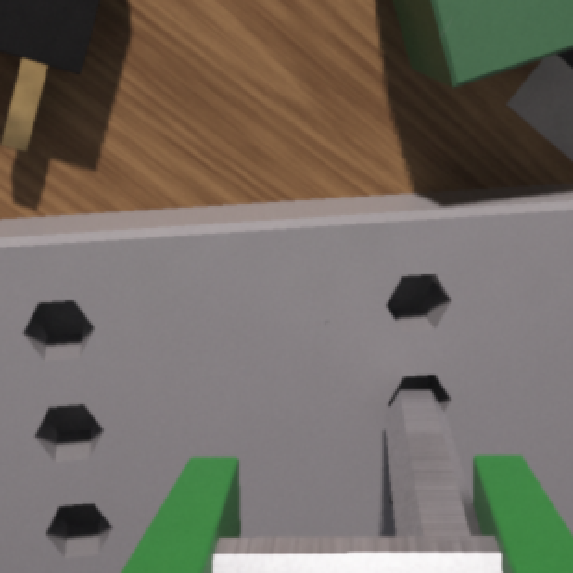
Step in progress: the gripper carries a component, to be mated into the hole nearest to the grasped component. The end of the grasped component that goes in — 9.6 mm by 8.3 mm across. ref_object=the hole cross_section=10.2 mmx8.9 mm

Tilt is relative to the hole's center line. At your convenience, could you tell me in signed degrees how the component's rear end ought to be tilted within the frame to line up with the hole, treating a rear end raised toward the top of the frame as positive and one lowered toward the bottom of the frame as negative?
-7.4°

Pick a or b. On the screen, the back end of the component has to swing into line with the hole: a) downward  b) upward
a

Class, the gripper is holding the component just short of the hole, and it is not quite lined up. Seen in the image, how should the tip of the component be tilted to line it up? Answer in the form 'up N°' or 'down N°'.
up 7.4°

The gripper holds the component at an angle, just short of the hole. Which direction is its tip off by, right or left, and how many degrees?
Right, 10.3 degrees

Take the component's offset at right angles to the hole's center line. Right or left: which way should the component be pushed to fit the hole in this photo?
It should be pushed to the right.

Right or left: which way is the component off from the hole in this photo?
It's off to the left.

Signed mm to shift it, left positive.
-1.4 mm

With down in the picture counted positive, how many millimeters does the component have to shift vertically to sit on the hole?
-1.0 mm

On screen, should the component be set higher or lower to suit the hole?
higher
